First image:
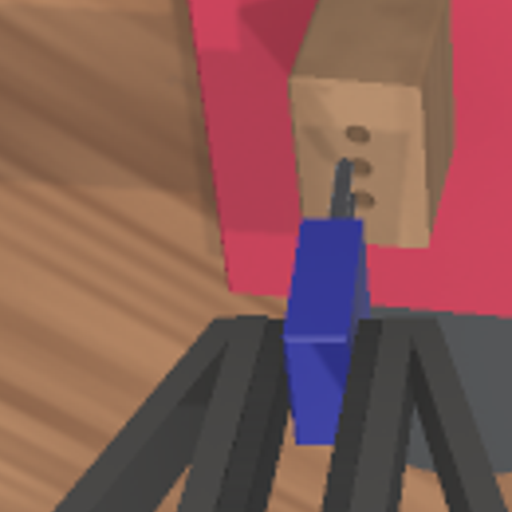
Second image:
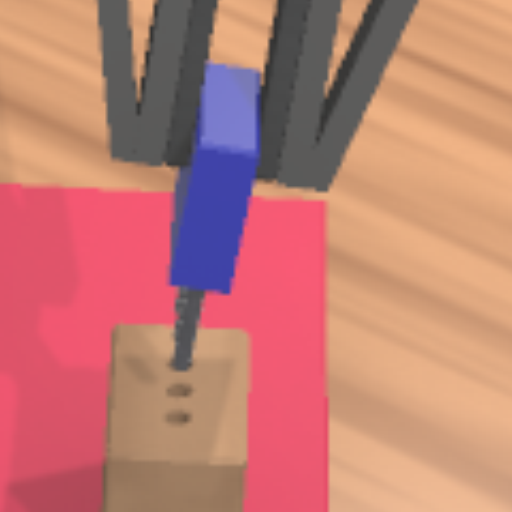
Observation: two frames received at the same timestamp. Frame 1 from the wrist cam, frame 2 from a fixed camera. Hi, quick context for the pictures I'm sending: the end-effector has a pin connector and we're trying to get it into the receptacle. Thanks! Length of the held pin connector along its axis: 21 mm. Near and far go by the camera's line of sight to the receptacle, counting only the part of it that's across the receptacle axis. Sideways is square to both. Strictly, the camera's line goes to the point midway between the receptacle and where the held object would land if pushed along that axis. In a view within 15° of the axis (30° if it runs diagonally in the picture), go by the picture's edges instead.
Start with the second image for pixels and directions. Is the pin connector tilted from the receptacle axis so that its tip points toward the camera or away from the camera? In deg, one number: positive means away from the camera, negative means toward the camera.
0.3
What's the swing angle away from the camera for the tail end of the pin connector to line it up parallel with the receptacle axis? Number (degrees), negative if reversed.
0.3
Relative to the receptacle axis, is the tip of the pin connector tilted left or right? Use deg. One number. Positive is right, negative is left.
-6.8
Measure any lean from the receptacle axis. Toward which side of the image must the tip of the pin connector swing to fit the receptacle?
Right
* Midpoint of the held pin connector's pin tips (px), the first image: [347, 197]
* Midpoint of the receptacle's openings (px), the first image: [359, 168]
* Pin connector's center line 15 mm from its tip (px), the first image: [328, 337]
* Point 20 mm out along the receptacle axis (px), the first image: [302, 349]
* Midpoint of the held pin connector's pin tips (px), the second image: [181, 338]
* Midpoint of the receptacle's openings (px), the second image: [178, 389]
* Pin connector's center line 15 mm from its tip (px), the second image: [216, 170]
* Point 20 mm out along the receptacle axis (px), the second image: [192, 162]
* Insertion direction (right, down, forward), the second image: [-0.03, 0.80, 0.60]
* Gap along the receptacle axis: 4.2 mm
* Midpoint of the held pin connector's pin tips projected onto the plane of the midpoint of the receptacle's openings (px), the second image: [178, 384]
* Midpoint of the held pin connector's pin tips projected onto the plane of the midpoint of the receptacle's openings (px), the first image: [359, 163]
